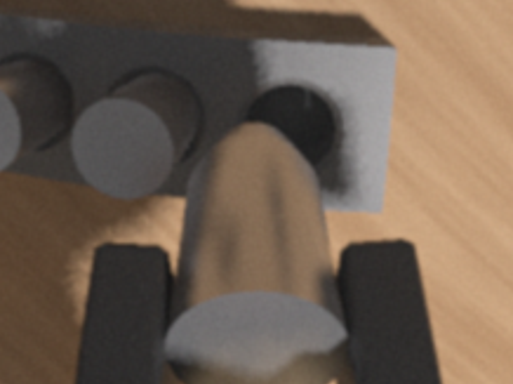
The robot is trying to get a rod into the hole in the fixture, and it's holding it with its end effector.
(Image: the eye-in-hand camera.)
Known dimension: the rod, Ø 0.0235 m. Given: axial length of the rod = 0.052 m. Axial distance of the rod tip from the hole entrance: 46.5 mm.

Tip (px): [252, 157]
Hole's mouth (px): [289, 130]
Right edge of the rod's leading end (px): [292, 156]
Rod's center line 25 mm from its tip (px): [254, 234]
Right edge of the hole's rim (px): [336, 130]
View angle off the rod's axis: 31°
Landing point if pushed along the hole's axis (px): [267, 108]
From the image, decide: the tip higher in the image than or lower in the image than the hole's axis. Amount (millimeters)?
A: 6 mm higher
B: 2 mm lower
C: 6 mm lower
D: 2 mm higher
A
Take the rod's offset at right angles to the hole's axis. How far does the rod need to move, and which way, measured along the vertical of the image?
6 mm toward the bottom
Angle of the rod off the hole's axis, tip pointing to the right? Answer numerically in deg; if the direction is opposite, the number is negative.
-5
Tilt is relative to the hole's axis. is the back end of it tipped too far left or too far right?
right
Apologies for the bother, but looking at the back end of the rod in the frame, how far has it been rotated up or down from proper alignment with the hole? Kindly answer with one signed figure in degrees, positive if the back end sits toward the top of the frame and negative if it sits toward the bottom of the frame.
-14°
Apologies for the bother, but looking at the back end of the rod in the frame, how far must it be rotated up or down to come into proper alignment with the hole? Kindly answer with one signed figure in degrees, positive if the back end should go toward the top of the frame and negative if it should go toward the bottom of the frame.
+14°
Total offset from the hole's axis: 8 mm
